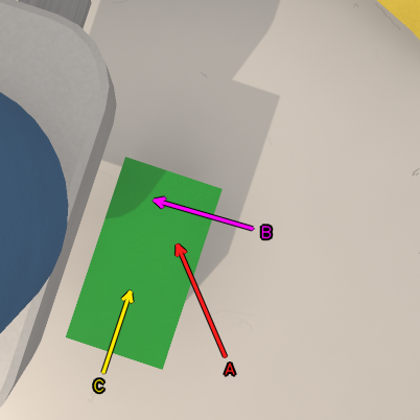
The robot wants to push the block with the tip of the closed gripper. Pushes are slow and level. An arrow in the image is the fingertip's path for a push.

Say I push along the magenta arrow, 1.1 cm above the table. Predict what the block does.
It slides, and turns counterclockwise by about 30° (seen from above).
